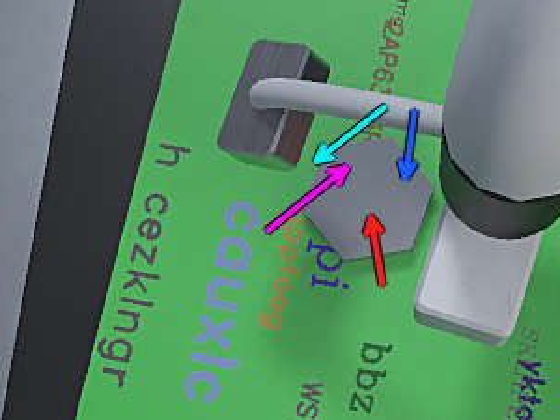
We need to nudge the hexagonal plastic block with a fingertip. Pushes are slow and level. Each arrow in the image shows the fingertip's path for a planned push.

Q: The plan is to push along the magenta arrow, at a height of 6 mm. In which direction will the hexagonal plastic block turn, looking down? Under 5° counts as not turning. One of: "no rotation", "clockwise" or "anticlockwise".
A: clockwise
